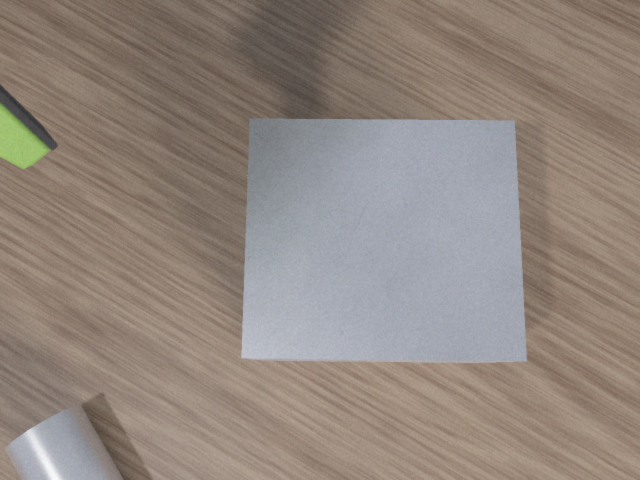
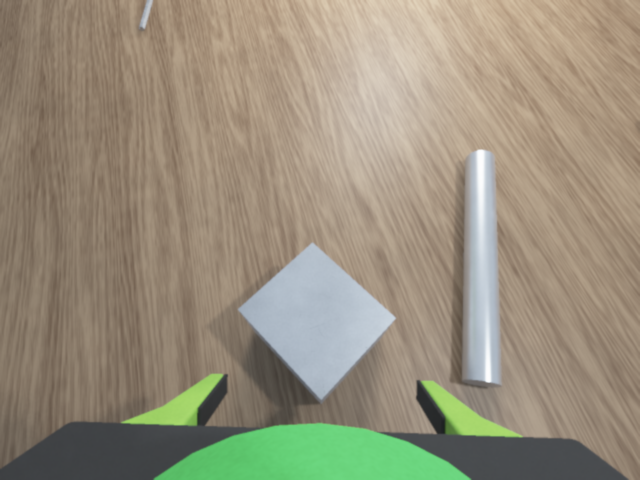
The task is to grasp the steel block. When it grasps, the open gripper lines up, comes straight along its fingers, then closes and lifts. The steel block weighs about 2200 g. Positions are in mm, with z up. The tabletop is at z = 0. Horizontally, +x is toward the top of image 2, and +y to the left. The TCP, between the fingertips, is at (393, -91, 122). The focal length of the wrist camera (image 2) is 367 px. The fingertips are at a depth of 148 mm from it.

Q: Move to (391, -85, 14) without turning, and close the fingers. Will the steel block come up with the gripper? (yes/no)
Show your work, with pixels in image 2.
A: Open fingertips: (255, 400) and (370, 404)
Their height above the table: 14 mm
Way in: clear.
The fingers overlap it by 8 mm from their tips.
They meet a corner or a slope.
That's too steep for friction to hold.
Answer: no
